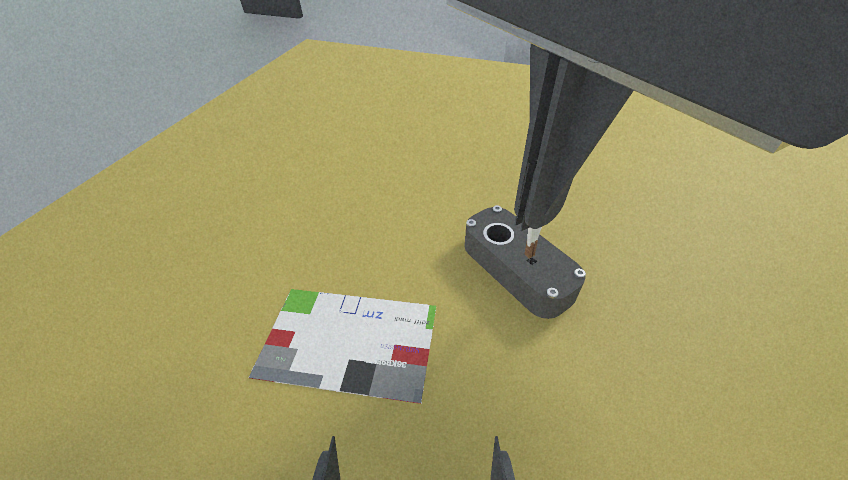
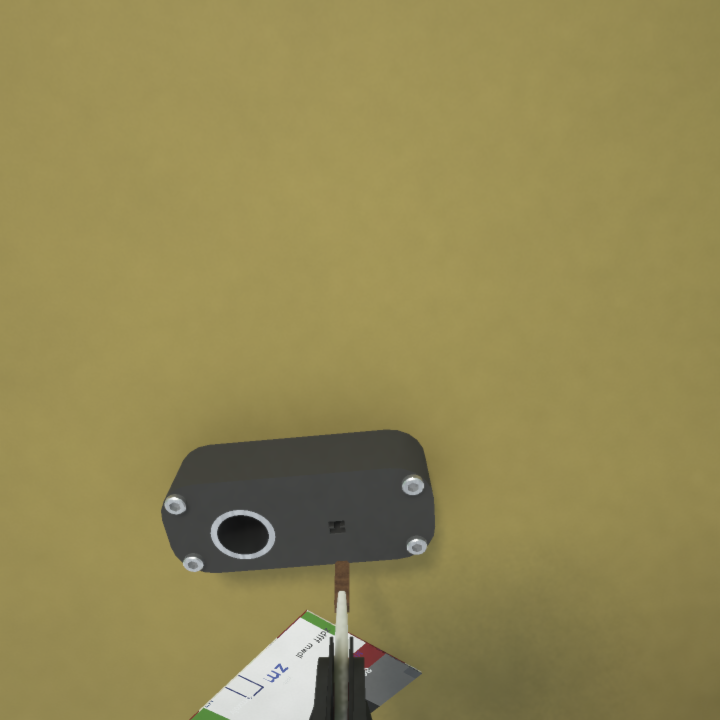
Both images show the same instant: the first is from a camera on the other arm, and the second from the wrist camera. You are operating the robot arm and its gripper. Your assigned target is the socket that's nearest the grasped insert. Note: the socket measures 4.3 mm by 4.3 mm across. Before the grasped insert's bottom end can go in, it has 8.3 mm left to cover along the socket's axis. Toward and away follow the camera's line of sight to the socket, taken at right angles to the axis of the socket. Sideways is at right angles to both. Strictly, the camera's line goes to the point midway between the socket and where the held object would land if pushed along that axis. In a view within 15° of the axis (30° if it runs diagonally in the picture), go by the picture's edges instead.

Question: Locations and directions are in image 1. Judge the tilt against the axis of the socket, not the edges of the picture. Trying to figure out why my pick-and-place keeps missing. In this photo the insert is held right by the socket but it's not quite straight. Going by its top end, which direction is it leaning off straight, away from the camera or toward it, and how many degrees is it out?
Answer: Toward the camera, 4°
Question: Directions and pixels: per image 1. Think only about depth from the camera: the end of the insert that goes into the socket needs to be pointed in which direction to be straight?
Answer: Toward the camera
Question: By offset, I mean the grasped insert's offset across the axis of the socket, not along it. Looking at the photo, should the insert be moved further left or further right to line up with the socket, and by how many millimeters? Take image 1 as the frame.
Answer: Further right, 2.0 mm
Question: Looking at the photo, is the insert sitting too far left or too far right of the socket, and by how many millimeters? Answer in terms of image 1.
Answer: Too far left, 2.0 mm
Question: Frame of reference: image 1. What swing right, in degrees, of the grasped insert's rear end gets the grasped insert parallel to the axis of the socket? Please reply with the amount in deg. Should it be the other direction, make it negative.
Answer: +2
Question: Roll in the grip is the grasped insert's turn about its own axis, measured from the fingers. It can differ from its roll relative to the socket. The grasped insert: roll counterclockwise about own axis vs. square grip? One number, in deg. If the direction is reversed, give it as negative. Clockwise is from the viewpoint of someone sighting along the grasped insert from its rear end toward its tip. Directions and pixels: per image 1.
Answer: 0
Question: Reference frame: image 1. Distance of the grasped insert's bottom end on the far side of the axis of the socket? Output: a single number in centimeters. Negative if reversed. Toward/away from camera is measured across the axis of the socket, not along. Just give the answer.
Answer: -0.48
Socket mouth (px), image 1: (531, 260)
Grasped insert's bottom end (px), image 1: (529, 256)
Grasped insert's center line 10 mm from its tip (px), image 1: (531, 243)
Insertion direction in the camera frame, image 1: [0.03, 0.69, 0.72]
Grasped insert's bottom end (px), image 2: (342, 564)
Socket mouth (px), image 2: (337, 527)
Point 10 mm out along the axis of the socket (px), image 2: (336, 554)
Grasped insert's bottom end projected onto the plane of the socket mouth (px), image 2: (342, 541)
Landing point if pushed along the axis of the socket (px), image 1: (526, 266)
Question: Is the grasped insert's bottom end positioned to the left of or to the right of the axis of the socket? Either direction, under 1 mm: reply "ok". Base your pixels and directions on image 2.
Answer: Right
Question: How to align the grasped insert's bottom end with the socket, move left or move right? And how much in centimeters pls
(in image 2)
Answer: 0.17 cm left
